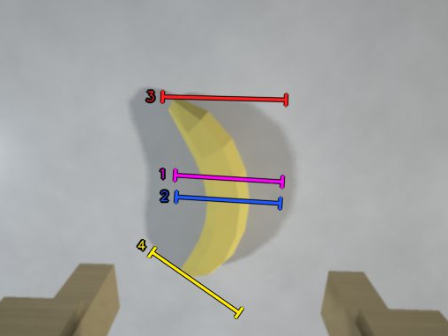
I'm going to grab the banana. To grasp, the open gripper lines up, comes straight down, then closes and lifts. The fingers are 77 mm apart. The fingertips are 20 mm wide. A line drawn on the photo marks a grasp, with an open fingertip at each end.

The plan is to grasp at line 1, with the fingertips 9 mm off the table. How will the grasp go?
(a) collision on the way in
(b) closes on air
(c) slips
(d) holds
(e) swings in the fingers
d
